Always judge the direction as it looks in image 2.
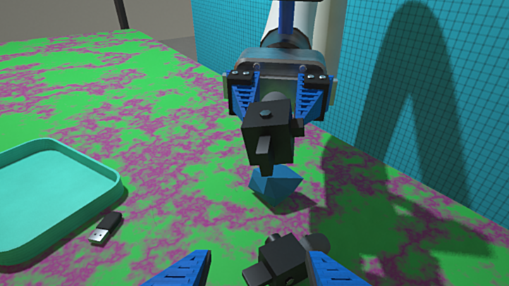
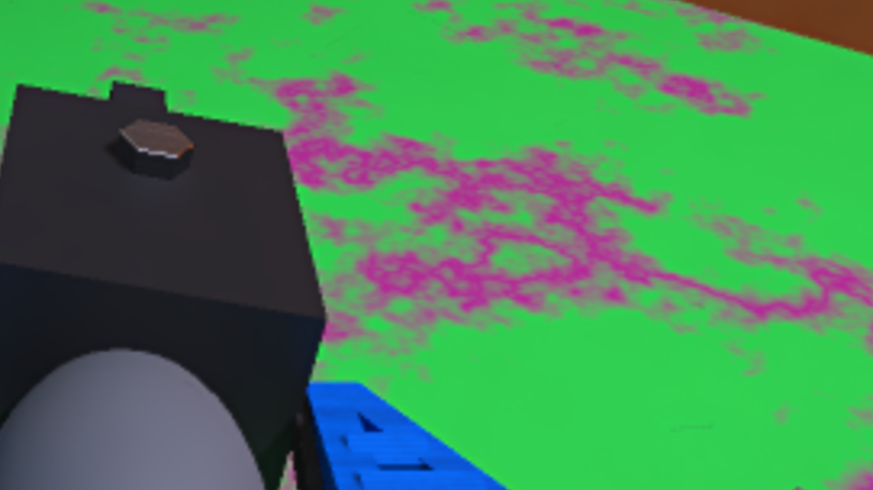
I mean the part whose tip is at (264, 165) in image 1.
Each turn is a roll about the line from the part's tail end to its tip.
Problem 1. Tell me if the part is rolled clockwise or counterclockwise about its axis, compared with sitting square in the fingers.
clockwise

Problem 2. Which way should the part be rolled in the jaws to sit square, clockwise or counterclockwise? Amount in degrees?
counterclockwise, 10 degrees
